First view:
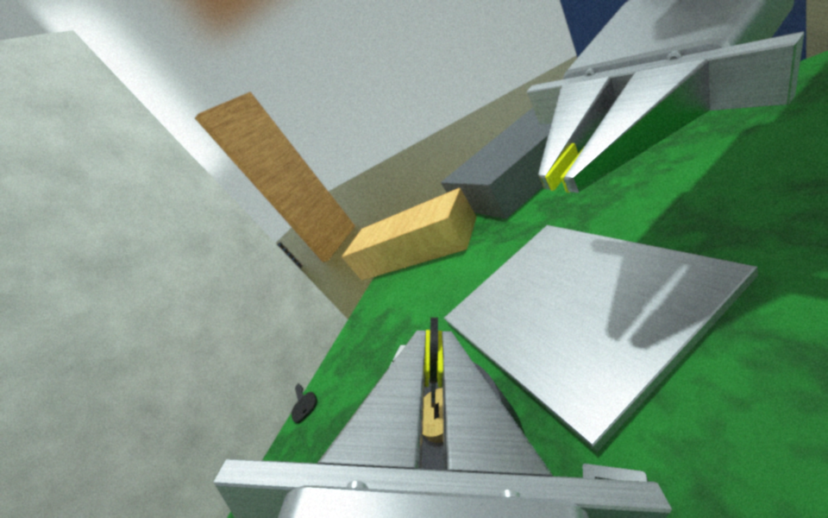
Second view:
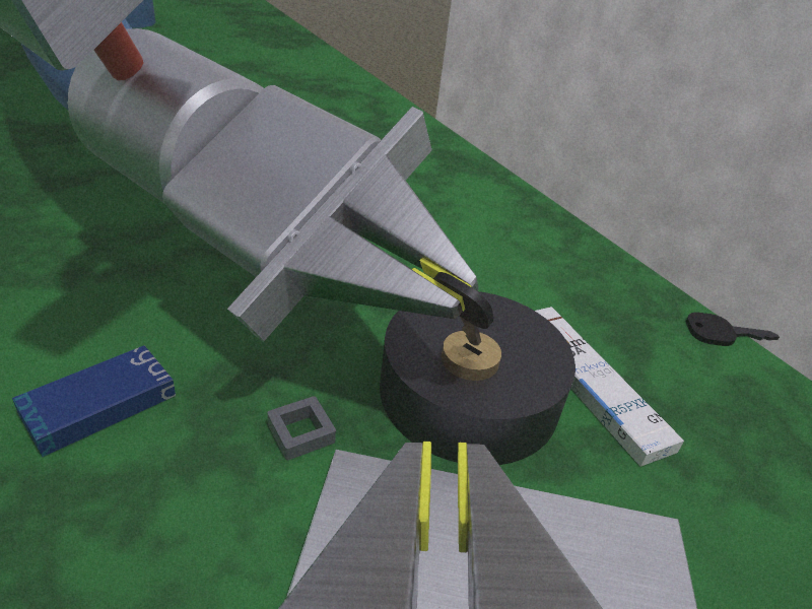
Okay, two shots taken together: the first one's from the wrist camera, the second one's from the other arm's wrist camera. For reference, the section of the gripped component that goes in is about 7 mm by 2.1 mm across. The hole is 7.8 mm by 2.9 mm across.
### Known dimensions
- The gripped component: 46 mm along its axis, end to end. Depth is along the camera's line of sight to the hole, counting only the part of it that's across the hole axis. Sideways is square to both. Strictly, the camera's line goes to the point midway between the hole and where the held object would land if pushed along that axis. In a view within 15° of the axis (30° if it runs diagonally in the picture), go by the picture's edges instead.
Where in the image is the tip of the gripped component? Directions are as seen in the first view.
[433, 405]
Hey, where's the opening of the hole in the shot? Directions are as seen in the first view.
[436, 410]
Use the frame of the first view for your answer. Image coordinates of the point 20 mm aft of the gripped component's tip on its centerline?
[433, 375]
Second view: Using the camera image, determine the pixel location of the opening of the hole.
[472, 349]
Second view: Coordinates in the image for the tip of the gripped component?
[473, 342]
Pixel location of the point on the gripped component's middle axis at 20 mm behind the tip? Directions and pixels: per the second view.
[467, 320]
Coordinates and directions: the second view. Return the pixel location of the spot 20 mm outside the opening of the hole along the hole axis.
[481, 309]
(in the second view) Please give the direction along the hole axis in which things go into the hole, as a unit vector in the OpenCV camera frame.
[-0.10, 0.79, 0.60]
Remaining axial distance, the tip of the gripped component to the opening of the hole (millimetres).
4.2 mm
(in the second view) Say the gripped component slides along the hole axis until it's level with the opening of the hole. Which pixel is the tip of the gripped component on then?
[471, 350]
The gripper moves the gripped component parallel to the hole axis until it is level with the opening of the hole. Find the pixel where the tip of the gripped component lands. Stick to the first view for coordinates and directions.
[437, 410]
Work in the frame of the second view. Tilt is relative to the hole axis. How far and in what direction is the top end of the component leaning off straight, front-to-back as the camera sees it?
29° toward the camera
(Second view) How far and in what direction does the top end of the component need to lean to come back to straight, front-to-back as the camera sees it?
29° away from the camera
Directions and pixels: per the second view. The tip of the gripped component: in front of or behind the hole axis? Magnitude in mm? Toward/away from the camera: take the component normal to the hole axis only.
0.6 mm in front
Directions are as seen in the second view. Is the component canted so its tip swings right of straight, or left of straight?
Right
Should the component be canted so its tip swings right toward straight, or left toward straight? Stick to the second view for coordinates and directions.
Left
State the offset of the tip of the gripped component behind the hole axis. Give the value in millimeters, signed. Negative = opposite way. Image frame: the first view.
-0.4
